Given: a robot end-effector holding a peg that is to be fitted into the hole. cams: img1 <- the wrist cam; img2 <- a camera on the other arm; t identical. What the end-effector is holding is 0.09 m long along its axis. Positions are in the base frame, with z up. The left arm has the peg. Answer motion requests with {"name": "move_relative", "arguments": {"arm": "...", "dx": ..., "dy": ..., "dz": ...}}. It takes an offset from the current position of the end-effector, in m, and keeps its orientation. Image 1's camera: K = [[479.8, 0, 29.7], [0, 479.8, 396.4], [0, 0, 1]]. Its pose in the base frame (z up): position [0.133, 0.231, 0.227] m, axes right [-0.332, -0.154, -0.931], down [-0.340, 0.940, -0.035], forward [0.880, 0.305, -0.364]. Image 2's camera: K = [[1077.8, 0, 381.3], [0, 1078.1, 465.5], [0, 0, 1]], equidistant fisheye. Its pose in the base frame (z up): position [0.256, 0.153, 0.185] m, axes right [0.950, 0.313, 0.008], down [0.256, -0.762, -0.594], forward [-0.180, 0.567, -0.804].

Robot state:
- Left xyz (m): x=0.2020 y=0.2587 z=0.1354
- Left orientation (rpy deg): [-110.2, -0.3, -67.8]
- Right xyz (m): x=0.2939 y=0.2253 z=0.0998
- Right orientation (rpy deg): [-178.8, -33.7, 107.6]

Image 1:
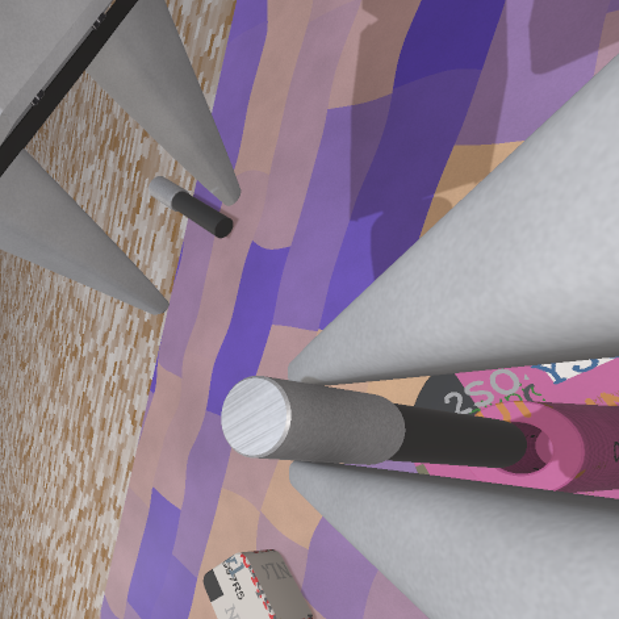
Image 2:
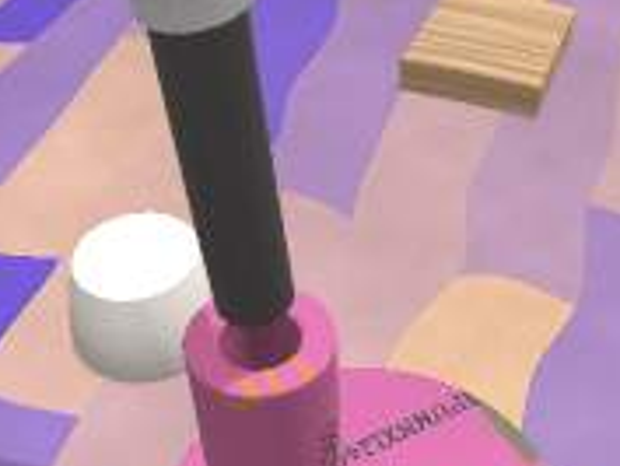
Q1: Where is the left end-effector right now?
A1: x=0.2020 y=0.2587 z=0.1354

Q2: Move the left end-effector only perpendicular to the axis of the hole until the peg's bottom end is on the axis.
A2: {"name": "move_relative", "arguments": {"arm": "left", "dx": -0.0004, "dy": 0.0011, "dz": 0.0000}}
